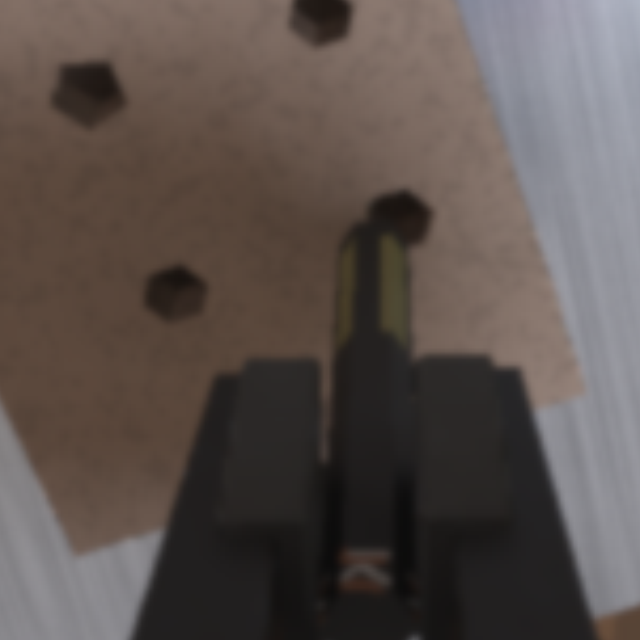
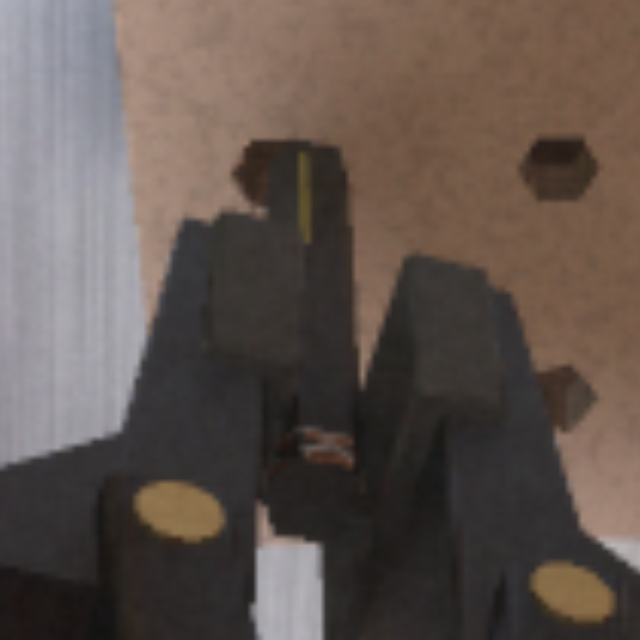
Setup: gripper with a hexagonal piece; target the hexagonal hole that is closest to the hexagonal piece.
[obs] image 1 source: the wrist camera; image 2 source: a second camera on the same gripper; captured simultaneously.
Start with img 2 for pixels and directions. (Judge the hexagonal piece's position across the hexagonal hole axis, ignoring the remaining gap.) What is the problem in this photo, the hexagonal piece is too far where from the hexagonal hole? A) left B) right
B
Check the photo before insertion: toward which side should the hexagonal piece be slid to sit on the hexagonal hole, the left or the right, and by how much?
The left, 3 mm
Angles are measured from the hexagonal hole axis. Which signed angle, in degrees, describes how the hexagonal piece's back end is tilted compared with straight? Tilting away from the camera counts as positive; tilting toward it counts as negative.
-3°
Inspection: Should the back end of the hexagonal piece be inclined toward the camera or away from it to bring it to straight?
The back end should be inclined 3° away from the camera.
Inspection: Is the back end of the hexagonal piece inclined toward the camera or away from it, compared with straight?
The back end is inclined 3° toward the camera.
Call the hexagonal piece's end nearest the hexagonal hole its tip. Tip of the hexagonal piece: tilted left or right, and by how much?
Left by 2°
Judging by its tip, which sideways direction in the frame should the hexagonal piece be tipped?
Right
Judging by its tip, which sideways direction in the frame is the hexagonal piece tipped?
Left
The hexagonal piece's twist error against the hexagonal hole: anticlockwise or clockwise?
The twist error is clockwise.
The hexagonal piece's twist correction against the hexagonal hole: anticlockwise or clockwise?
The twist correction is anticlockwise.
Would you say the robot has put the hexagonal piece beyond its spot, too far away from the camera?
No
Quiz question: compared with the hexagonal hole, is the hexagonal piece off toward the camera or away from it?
Toward it
